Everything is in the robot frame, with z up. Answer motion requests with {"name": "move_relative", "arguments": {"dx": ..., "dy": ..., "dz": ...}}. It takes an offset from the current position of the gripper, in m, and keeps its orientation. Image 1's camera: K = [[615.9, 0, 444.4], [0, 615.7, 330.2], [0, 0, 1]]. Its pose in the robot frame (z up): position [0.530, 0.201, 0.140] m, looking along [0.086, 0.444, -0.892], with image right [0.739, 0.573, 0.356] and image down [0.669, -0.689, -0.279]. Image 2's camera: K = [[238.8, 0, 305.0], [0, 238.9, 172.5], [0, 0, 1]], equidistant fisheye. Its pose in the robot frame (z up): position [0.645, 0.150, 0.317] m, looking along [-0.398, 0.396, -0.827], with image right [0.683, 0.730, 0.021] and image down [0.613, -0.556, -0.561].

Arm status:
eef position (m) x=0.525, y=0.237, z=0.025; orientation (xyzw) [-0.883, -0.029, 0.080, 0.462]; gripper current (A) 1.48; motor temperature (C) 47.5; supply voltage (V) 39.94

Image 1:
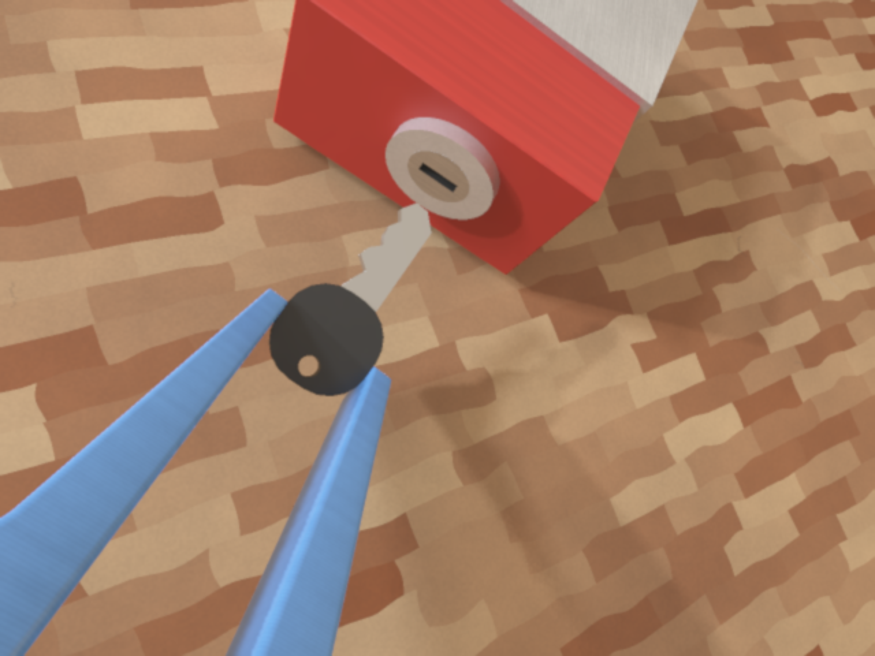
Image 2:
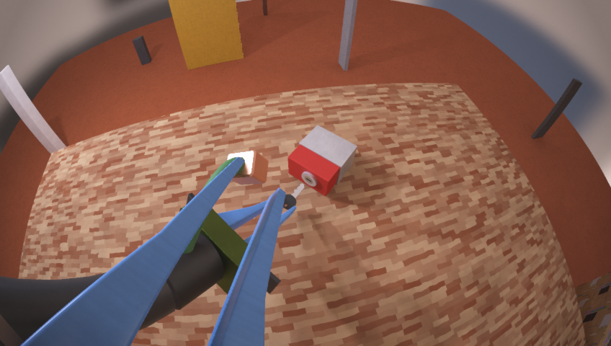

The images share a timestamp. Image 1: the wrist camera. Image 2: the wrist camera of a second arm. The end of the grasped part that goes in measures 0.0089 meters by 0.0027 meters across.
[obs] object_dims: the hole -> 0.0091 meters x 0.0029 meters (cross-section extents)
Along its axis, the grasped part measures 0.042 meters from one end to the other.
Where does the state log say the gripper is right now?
x=0.525, y=0.237, z=0.025
